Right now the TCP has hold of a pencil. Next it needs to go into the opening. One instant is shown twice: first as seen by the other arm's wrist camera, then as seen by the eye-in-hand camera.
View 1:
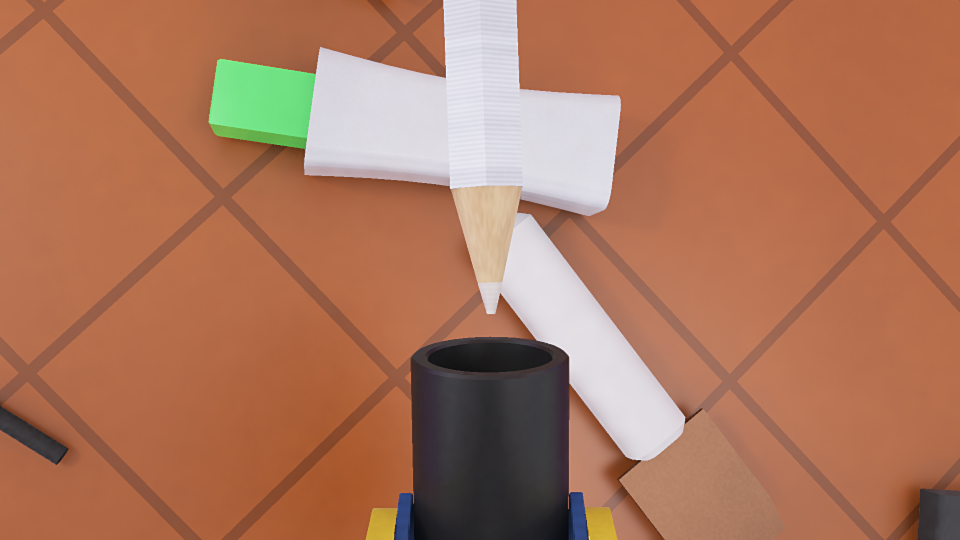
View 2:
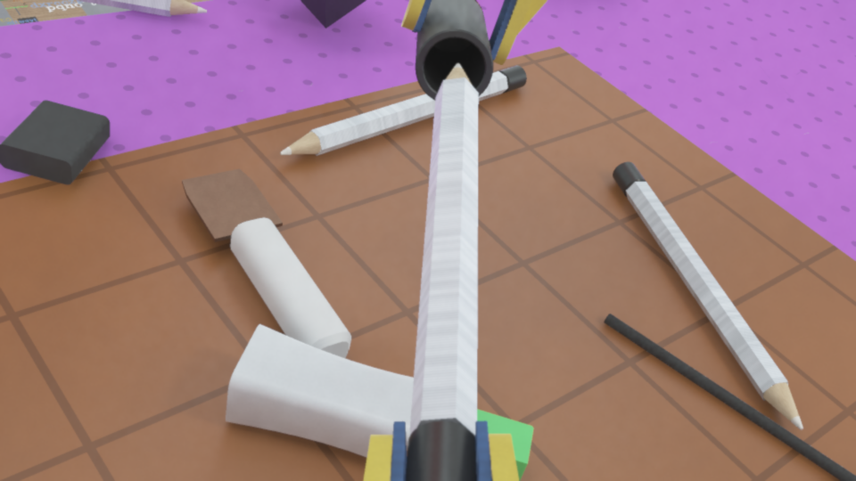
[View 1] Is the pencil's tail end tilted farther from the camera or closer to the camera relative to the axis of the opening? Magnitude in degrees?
10° farther
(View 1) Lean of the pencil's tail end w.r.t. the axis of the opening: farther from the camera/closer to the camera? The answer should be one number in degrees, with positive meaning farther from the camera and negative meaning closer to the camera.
10
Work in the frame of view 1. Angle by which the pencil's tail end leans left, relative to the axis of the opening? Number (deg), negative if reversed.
2
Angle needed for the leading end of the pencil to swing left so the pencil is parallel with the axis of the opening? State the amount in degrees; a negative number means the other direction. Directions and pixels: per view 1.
2
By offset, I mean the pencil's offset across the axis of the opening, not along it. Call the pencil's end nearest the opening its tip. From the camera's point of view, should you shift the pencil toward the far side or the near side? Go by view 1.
The far side
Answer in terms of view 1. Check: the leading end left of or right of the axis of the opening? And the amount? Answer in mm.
0 mm
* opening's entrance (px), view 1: (489, 354)
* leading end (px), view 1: (491, 313)
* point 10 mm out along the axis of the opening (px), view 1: (489, 277)
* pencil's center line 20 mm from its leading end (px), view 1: (485, 152)
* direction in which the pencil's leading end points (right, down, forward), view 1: [0.04, 1.00, -0.01]
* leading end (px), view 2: (458, 65)
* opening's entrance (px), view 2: (454, 68)
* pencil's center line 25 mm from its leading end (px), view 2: (456, 115)
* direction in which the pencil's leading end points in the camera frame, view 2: [0.04, -0.61, 0.79]
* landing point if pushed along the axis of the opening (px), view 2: (457, 58)
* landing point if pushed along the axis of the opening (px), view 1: (491, 360)
